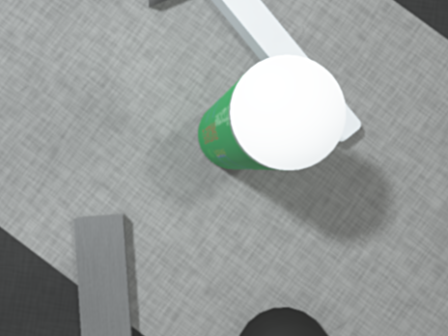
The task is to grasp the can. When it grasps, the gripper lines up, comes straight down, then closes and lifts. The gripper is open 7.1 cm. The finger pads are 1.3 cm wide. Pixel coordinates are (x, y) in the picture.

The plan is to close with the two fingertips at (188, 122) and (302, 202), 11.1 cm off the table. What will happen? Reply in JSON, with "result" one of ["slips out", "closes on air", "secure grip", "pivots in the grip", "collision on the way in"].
{"result": "slips out"}
